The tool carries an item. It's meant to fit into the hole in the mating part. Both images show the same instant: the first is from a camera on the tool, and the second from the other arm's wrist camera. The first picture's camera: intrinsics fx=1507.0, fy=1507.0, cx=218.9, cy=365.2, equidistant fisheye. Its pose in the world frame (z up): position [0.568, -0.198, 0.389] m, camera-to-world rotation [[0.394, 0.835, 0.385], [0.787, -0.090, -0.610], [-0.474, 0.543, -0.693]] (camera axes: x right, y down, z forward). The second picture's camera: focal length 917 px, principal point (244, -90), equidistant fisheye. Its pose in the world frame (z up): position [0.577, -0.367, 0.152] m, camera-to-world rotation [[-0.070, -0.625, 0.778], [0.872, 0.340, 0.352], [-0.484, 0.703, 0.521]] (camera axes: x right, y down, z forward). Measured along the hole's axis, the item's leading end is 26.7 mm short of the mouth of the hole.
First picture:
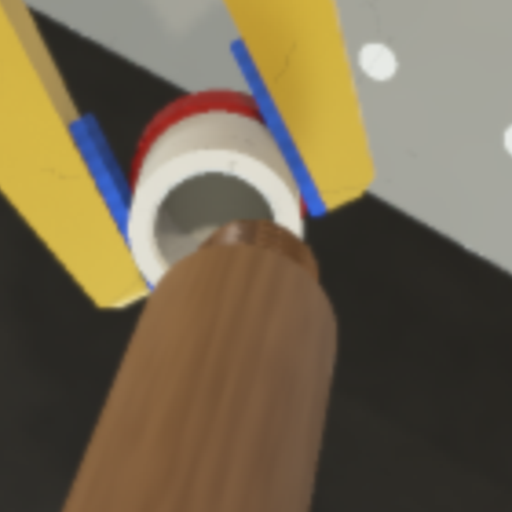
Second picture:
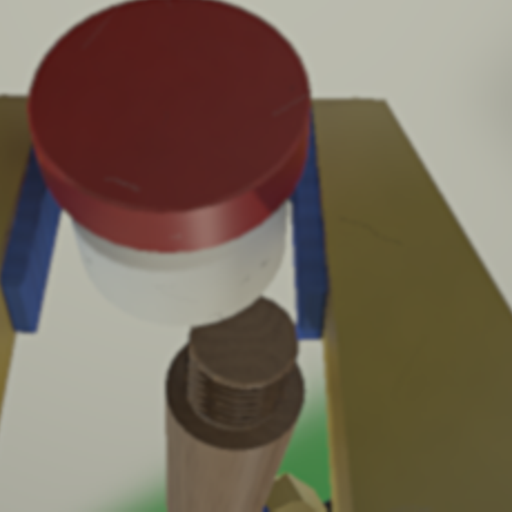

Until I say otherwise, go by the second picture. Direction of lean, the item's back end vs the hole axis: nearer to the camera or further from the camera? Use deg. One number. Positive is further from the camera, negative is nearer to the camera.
-3

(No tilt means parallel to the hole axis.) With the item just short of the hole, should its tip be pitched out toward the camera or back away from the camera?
Out toward the camera

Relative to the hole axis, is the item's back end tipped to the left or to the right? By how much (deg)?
5° left

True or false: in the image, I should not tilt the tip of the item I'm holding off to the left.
False

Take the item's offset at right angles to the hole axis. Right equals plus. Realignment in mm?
-7 mm

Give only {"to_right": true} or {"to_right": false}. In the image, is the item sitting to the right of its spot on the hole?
{"to_right": true}

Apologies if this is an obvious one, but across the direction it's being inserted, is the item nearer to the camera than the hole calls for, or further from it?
nearer

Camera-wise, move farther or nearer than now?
Farther
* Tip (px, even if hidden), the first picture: (255, 277)
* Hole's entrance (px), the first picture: (214, 232)
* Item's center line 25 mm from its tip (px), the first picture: (231, 363)
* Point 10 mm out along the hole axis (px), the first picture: (211, 258)
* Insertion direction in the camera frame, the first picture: [0.03, -0.43, 0.90]
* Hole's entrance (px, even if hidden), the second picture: (182, 234)
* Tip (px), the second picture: (244, 336)
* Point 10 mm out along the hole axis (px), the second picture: (186, 274)
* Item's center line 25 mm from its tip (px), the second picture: (232, 405)
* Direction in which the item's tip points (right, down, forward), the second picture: [0.08, -0.81, -0.59]
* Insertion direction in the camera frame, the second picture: [0.00, -0.78, -0.63]
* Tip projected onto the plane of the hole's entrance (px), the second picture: (244, 242)
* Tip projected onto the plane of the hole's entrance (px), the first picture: (257, 204)

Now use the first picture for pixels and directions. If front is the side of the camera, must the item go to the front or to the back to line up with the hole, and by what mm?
To the back, 5 mm.

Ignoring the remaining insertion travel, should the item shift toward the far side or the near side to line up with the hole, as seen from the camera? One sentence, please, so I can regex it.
It should shift toward the far side.

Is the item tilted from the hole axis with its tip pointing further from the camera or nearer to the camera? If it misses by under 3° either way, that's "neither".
neither
